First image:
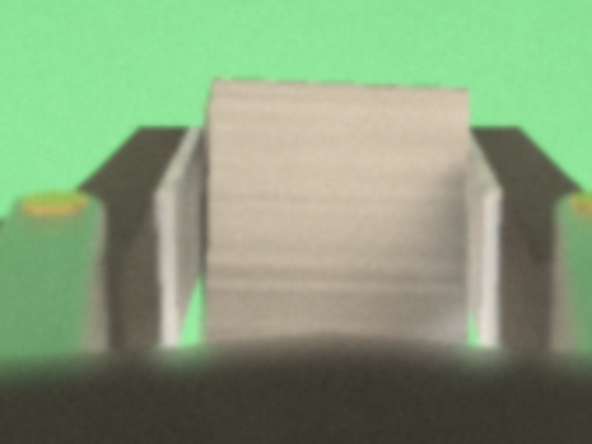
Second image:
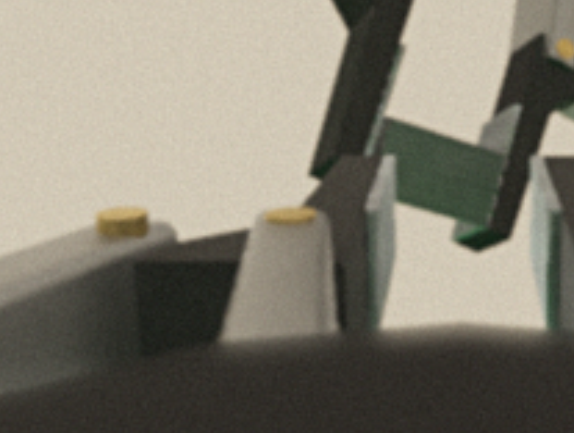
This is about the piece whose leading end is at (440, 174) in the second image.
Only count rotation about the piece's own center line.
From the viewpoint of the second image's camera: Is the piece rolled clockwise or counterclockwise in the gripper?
Counterclockwise
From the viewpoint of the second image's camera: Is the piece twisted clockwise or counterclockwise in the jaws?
Counterclockwise
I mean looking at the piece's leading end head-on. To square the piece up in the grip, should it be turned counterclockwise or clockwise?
Clockwise
